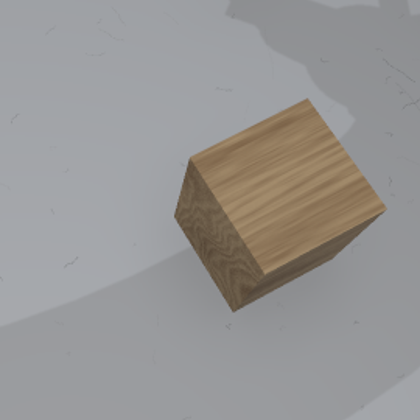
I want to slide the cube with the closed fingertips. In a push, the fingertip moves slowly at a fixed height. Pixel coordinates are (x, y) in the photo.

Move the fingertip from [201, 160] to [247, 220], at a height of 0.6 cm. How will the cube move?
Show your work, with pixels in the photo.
In the photo, it goes mostly down.
The center of mass is at [267, 213]. Projected to the push's height, it's at [255, 232].
The push's line passes through the center of mass.
Pushing down, through the center of mass, slides it with almost no turn.
Answer: It slides along with almost no turn.
